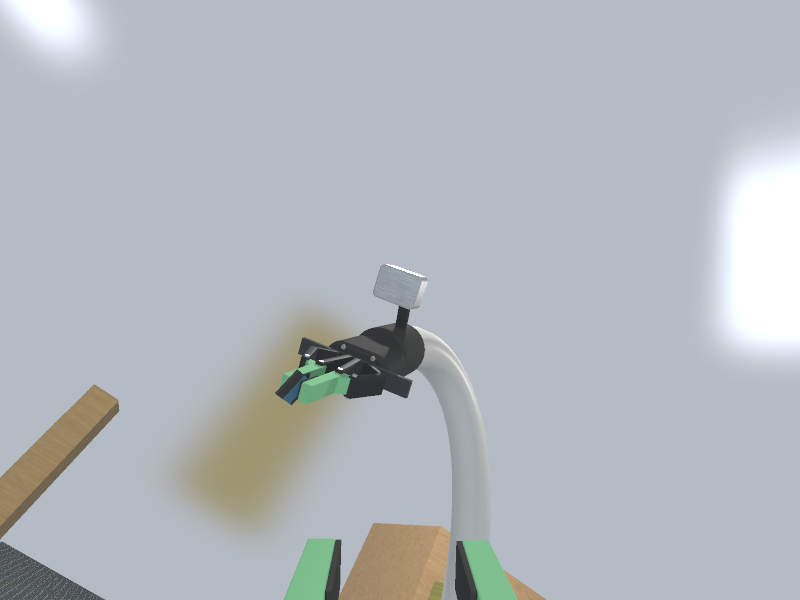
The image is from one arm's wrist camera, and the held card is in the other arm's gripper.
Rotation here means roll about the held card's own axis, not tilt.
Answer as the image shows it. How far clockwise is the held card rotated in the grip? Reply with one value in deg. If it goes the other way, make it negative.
16

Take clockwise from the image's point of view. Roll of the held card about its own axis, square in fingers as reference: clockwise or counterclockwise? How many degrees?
clockwise, 16°

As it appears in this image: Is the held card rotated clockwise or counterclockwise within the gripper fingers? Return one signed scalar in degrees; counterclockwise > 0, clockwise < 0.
-16

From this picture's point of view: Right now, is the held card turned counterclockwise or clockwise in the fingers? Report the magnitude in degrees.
clockwise, 16°

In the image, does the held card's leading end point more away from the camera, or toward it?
toward
